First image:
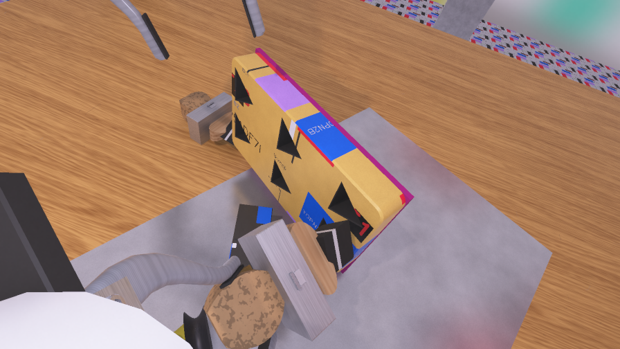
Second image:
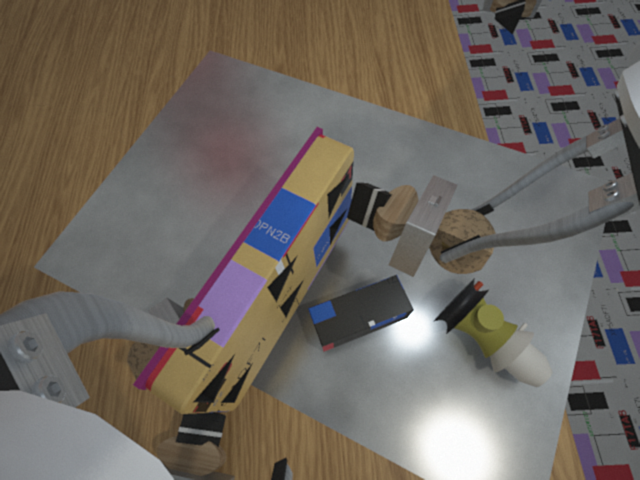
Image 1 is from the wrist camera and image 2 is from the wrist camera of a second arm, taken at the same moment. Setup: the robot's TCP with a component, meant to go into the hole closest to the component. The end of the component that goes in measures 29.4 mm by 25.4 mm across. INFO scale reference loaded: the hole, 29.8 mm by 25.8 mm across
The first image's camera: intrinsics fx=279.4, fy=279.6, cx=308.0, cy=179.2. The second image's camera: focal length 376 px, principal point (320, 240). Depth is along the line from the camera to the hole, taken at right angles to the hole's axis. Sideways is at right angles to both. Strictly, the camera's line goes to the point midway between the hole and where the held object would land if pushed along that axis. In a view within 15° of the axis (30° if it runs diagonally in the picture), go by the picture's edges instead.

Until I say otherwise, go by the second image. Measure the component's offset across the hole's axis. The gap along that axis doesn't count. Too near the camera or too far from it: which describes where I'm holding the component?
Too far from it.
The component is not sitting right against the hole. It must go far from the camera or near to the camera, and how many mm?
Near to the camera, by 13.2 mm.
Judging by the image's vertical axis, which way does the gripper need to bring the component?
Down
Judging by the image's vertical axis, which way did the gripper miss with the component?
Up
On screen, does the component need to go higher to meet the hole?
No
